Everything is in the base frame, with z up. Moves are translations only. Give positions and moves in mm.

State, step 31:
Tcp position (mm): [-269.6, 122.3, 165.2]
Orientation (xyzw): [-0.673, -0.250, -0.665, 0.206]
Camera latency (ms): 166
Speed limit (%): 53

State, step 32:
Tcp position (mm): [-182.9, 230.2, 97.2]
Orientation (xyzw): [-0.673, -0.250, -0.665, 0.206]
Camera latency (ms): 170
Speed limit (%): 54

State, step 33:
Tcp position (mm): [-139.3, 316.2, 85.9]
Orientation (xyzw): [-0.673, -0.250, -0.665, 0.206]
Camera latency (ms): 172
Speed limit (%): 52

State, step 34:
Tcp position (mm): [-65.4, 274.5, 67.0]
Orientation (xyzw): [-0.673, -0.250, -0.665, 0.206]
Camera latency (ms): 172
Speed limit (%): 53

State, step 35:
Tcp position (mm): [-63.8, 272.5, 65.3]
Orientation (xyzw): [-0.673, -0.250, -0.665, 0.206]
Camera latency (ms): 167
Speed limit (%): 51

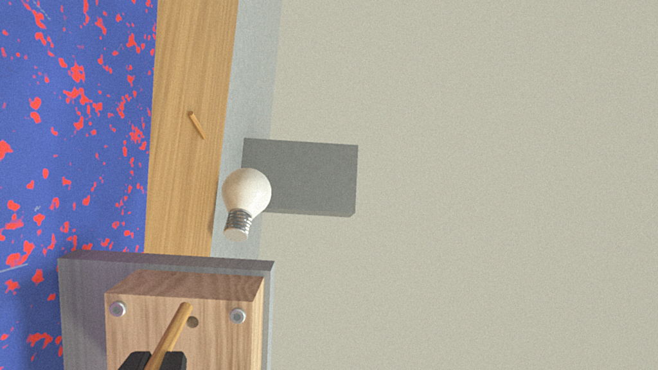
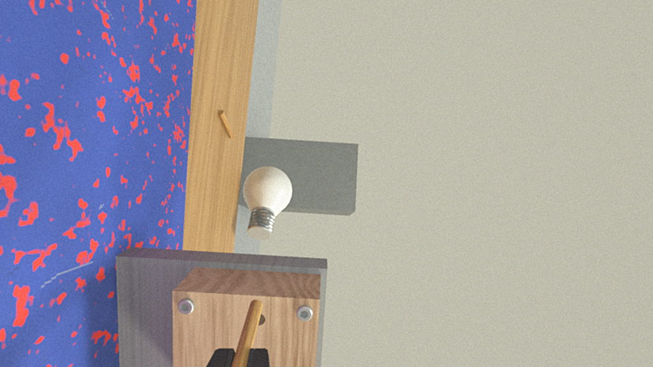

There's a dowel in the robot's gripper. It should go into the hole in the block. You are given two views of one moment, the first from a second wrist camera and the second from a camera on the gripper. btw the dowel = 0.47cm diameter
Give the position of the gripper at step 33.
[-139.3, 316.2, 85.9]

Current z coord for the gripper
65.3
